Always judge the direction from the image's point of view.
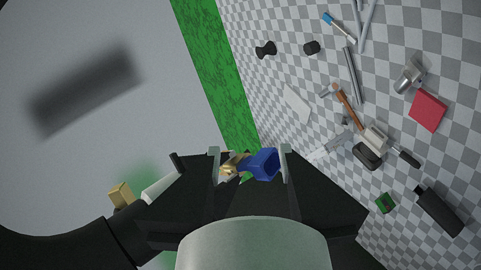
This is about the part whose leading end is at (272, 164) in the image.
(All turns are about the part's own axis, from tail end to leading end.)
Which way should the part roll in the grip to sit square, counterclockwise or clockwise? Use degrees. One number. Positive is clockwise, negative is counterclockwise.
11

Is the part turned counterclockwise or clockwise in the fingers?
Counterclockwise
